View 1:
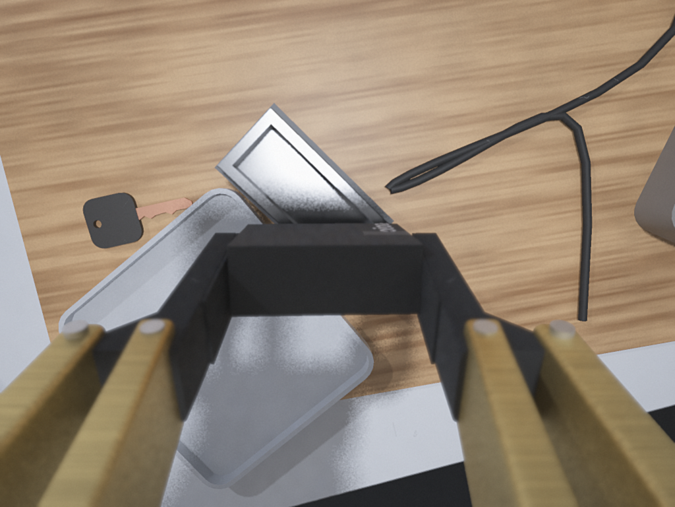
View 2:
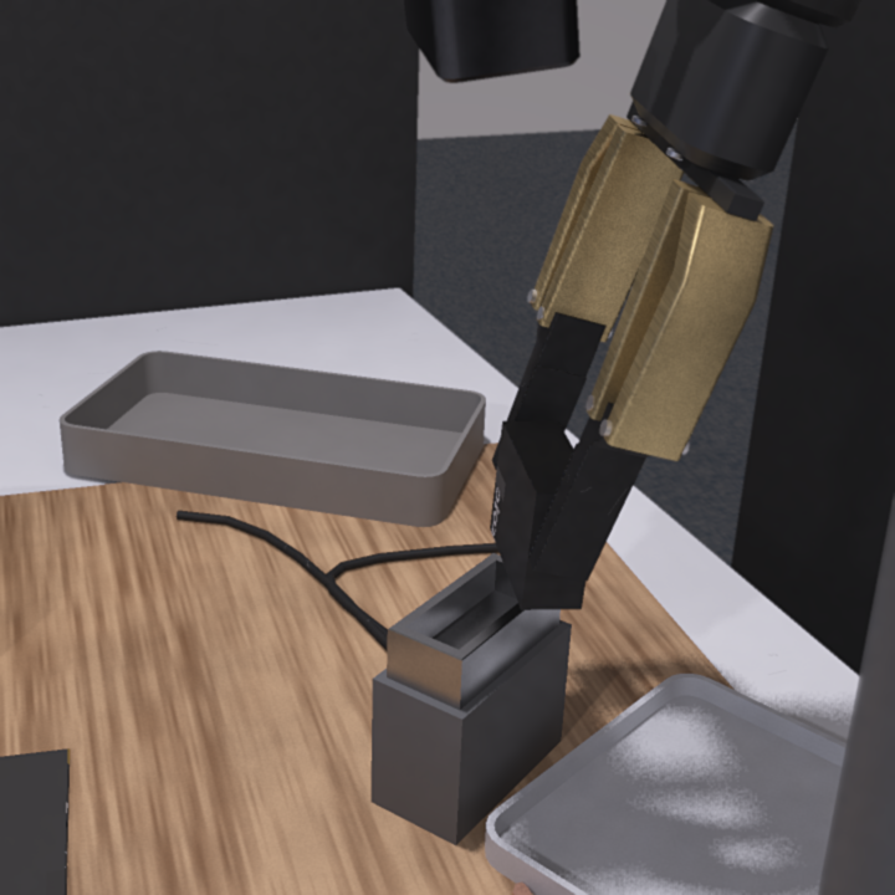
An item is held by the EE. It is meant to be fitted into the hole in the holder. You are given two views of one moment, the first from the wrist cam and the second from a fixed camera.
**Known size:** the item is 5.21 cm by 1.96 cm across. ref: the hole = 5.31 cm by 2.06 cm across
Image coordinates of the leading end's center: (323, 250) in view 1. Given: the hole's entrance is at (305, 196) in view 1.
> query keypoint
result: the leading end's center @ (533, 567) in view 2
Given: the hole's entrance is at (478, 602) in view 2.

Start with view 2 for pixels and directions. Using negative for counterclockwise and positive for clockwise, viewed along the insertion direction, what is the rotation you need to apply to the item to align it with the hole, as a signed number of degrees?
+44°
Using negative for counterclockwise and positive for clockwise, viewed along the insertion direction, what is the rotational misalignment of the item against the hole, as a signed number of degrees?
-44°
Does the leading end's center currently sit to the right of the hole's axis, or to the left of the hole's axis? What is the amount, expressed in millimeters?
right, 17.1 mm
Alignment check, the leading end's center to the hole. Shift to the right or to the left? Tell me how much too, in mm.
left, 17.1 mm
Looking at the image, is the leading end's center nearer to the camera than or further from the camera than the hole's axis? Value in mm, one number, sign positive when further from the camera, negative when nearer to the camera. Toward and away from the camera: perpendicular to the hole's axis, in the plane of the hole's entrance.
10.4
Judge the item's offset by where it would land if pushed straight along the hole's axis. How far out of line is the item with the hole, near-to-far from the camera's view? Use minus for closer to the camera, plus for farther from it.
+10.4 mm
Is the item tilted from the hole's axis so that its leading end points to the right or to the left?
left
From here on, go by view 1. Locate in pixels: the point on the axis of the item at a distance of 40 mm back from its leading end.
(326, 280)
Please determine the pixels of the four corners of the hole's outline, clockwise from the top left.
(271, 123), (376, 225), (338, 265), (231, 165)
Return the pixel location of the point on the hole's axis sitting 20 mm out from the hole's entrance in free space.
(304, 197)
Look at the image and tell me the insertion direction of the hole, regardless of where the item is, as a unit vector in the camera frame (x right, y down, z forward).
[-0.06, -0.15, 0.99]
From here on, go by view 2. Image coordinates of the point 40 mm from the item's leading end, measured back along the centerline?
(548, 458)
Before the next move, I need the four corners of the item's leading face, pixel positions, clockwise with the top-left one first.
(489, 528), (544, 528), (581, 609), (520, 610)
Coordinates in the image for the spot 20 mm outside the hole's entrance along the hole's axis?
(481, 548)
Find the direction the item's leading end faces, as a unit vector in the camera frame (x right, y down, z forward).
[-0.09, 0.90, 0.42]
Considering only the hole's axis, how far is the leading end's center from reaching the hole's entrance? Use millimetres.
8.5 mm
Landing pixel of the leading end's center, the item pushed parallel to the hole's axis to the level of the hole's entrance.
(531, 589)
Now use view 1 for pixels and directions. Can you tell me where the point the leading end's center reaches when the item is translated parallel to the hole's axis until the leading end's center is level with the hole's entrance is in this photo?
(322, 247)
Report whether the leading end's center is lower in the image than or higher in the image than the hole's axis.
lower
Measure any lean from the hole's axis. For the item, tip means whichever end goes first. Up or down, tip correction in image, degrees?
Down 3°
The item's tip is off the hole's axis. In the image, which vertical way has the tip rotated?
Up
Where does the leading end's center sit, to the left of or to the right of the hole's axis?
right
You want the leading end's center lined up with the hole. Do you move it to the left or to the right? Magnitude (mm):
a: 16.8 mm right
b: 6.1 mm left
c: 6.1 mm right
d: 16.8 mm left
b
